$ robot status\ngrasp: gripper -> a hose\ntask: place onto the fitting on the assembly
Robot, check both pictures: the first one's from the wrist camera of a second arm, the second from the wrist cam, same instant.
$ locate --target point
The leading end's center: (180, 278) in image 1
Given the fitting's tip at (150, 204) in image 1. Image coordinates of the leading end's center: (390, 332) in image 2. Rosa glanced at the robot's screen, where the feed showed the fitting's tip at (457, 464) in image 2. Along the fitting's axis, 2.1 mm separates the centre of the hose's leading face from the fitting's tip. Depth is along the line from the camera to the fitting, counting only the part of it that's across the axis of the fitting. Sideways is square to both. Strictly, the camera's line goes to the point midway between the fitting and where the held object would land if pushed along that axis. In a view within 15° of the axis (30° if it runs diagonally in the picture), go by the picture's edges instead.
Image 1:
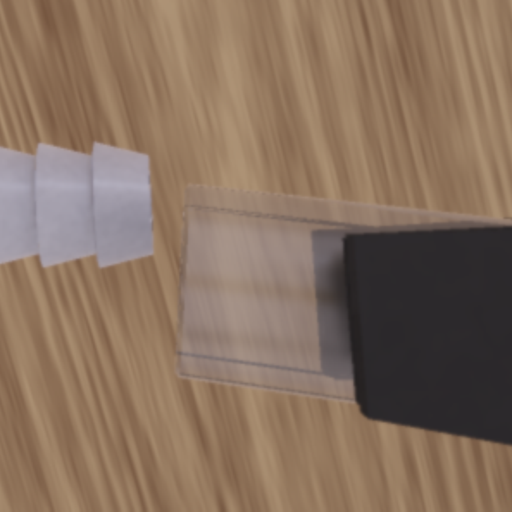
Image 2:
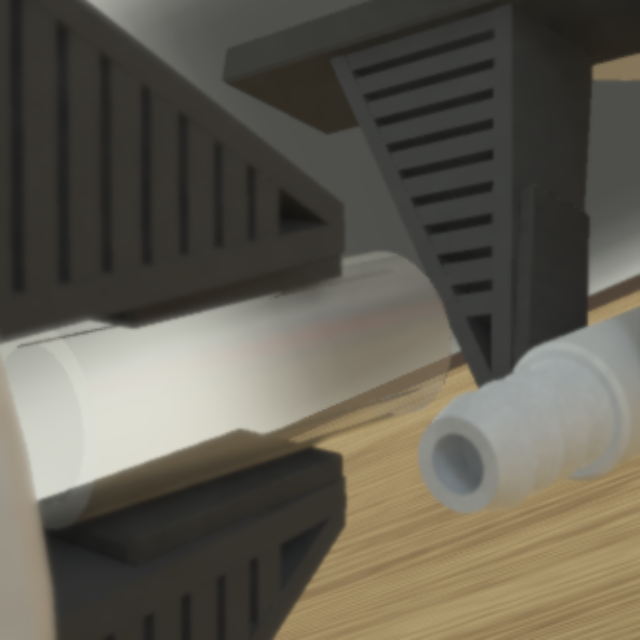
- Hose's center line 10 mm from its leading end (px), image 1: (314, 295)
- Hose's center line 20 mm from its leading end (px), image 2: (224, 375)
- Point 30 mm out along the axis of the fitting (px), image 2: (232, 573)
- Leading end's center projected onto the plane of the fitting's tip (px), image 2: (404, 327)
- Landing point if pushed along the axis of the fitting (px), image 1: (152, 277)
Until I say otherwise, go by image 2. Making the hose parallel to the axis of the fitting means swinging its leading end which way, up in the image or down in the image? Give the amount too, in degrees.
3° up
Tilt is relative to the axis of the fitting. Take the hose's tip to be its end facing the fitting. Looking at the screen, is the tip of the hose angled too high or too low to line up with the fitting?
Too low
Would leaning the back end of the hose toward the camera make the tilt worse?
No
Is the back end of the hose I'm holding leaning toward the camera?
No.
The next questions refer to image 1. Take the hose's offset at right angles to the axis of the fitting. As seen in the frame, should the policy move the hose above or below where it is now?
Above
